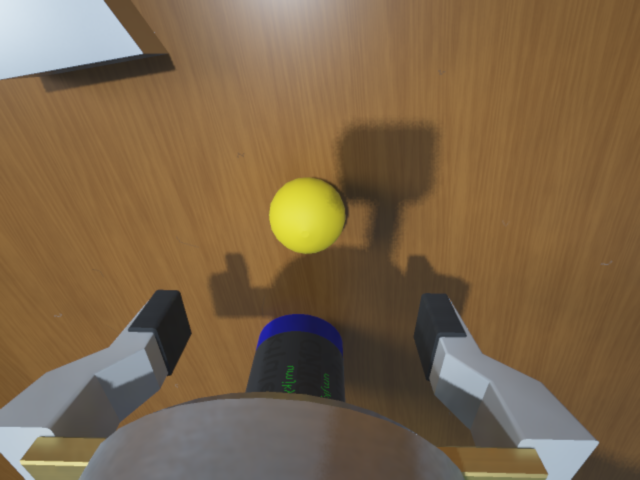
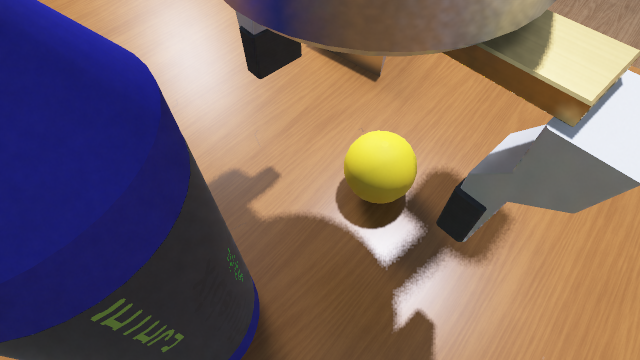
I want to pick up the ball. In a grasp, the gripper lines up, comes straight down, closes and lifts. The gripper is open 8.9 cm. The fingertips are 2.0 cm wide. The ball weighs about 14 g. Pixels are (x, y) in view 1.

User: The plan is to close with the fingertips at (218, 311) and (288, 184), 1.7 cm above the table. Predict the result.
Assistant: A finger hits the ball on the way in.
